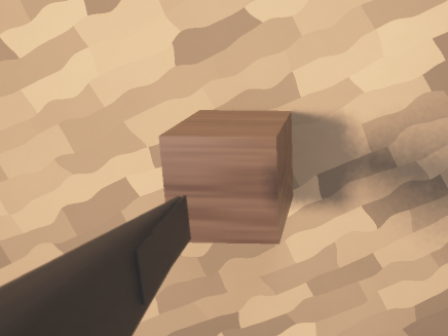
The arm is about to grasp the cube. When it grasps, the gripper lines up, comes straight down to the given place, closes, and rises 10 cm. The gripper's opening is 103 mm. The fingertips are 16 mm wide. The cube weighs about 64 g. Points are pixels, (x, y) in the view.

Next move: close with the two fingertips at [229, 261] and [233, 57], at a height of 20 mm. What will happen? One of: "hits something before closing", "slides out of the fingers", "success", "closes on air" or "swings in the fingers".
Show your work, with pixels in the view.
Way in: clear.
The fingers overlap it by 27 mm from their tips.
Width at the pads: 47 mm
Once gripped, the pads press on it head-on.
Weight: about 64 g
Center of mass: [235, 170], 3 mm horizontally from the middle of where it's gripped
The pads can hold that.
Answer: success
